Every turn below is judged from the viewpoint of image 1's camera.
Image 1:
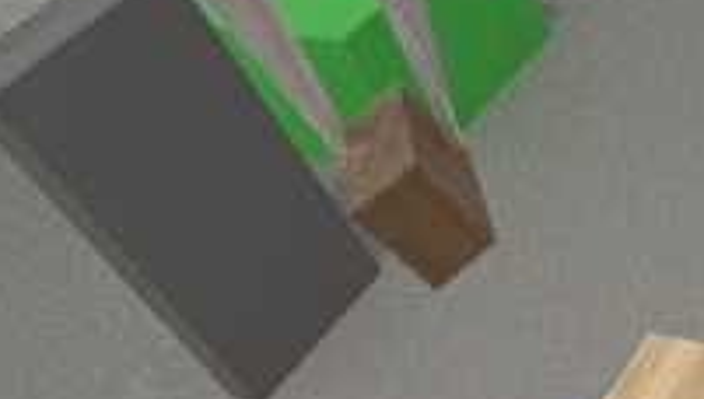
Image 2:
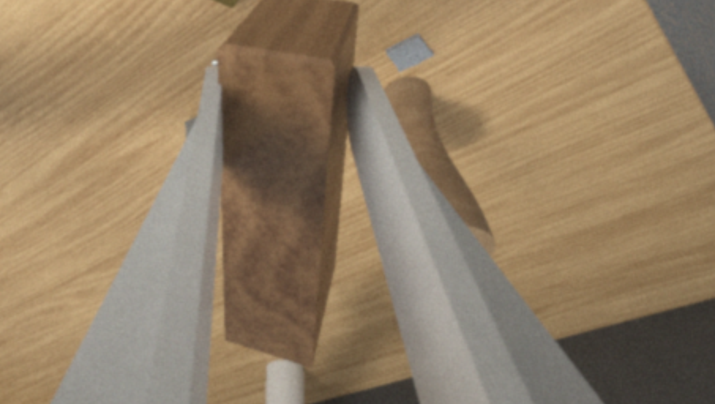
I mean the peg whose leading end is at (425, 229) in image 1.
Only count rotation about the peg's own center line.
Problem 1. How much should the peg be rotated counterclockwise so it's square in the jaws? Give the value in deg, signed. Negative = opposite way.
-18
